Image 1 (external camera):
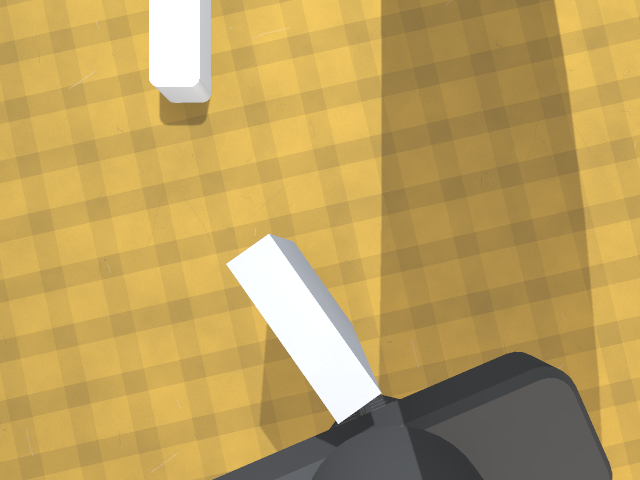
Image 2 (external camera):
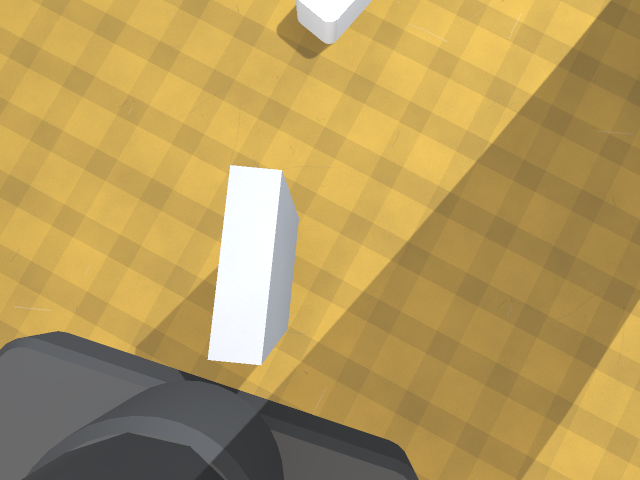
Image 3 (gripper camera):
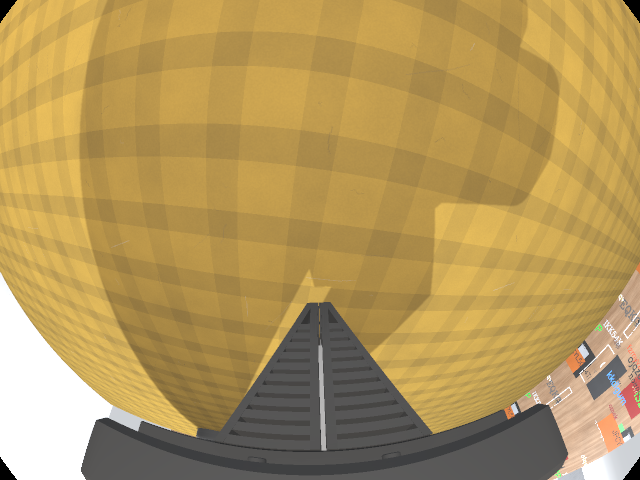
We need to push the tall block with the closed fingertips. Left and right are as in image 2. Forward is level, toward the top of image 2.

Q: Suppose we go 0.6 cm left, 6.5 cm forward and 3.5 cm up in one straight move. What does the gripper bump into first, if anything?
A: The tall block
